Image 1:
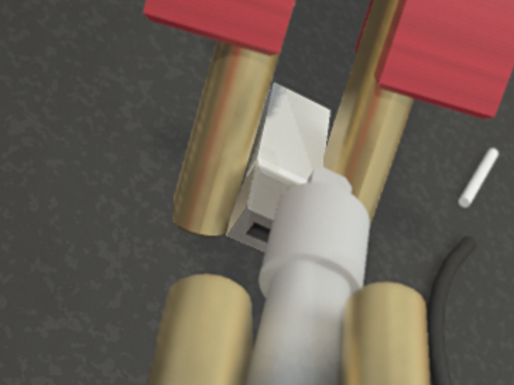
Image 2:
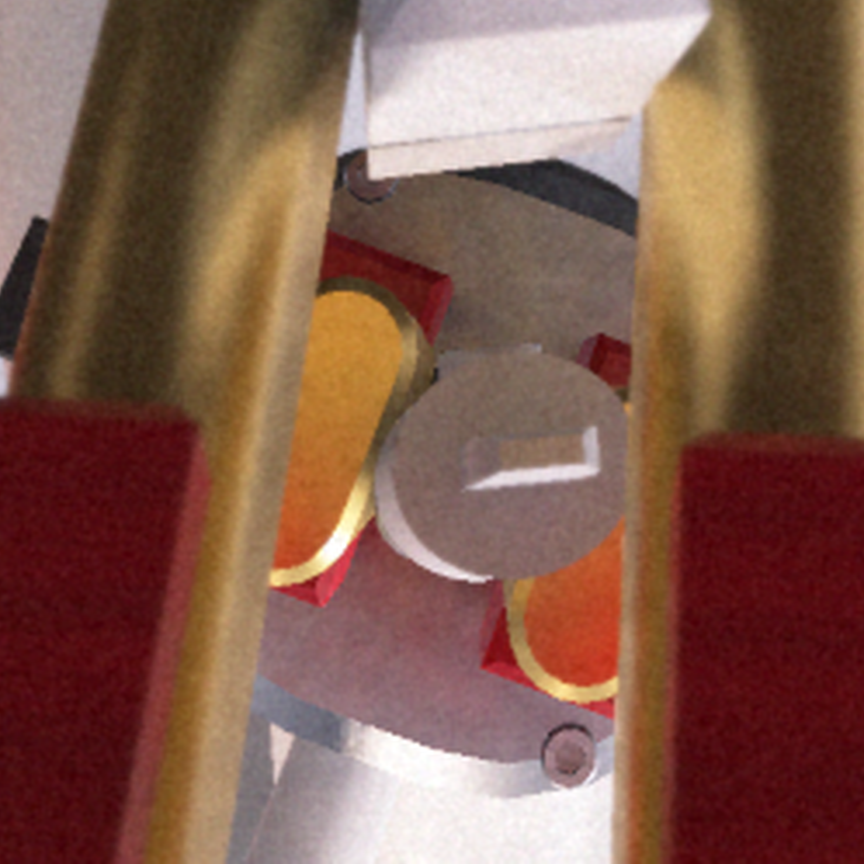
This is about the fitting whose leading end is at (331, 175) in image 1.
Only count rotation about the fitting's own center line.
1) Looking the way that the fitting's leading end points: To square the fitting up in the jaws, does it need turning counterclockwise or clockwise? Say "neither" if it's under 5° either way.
Counterclockwise

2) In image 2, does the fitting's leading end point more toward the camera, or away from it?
Toward
